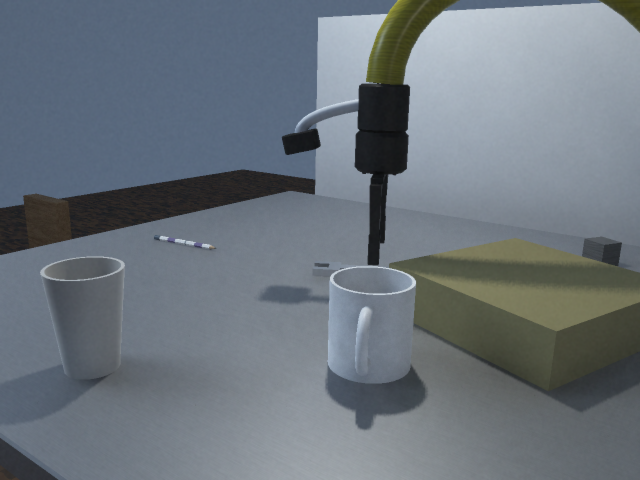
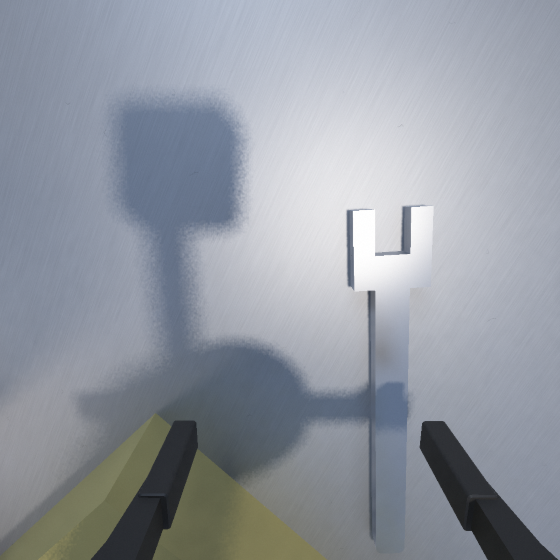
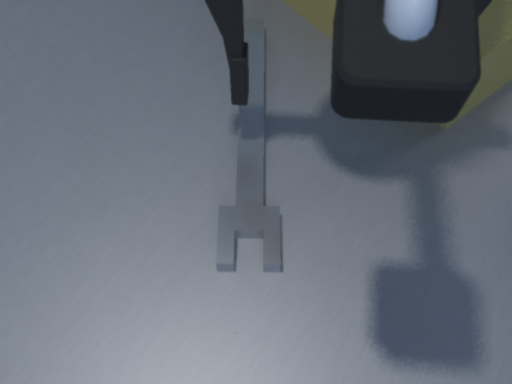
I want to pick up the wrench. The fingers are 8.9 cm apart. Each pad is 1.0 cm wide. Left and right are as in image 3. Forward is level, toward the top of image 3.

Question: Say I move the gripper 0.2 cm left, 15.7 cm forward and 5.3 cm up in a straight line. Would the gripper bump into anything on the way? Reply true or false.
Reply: false
